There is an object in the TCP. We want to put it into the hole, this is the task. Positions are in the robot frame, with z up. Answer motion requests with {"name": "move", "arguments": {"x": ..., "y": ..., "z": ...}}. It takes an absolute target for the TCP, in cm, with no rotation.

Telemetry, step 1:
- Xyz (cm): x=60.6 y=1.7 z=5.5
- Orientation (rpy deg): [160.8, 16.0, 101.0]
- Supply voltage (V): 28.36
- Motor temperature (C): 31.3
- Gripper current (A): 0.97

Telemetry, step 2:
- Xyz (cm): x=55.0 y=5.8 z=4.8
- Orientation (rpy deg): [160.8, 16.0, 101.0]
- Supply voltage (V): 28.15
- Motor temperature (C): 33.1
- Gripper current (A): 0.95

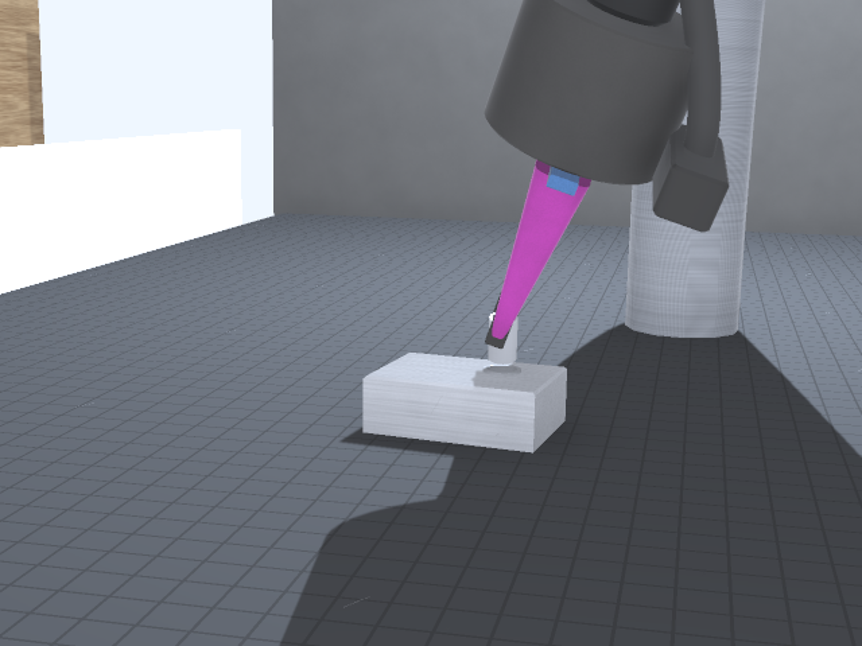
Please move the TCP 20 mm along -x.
{"name": "move", "arguments": {"x": 53.0, "y": 5.8, "z": 4.8}}
